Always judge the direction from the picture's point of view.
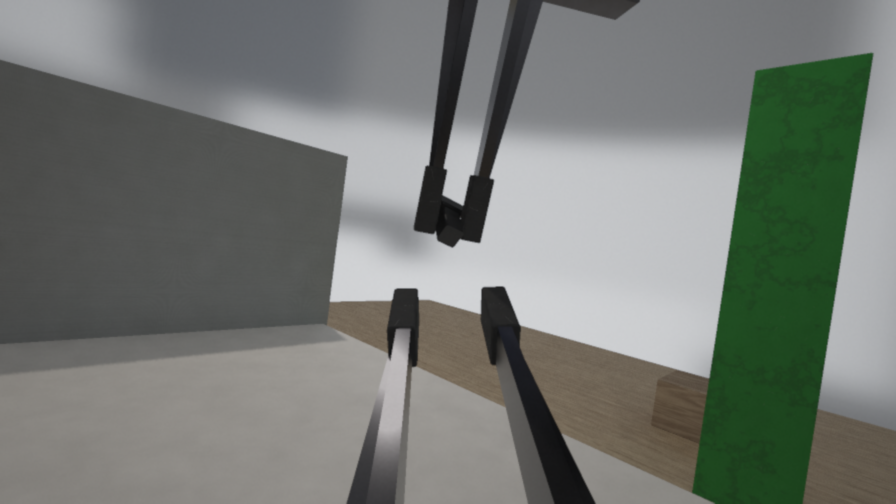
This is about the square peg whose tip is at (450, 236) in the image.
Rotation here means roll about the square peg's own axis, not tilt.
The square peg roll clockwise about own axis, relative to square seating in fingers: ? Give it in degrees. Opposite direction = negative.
20.0

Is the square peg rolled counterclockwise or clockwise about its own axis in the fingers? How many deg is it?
20.0° clockwise
